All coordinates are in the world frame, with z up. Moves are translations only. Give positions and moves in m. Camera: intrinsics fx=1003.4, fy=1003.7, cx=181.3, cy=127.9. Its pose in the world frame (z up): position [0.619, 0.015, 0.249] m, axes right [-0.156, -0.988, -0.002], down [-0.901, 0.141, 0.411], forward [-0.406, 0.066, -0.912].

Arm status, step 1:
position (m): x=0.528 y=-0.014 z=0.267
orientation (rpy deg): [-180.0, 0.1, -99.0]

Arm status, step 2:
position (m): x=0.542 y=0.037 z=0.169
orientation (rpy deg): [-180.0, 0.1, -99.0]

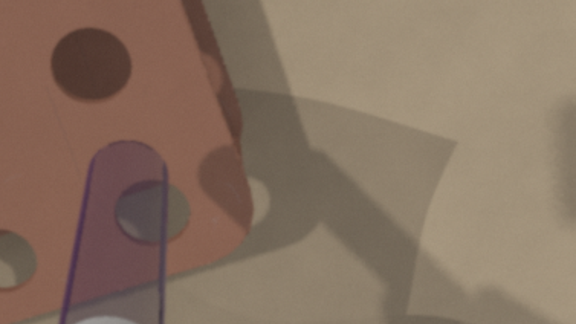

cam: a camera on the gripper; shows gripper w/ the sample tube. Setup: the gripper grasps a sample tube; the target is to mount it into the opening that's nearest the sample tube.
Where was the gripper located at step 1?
x=0.528 y=-0.014 z=0.267

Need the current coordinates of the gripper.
x=0.542 y=0.037 z=0.169

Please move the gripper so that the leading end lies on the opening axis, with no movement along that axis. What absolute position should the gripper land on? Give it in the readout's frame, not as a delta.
x=0.548 y=0.046 z=0.169

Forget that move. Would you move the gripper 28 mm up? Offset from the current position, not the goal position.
x=0.000 y=0.000 z=0.028
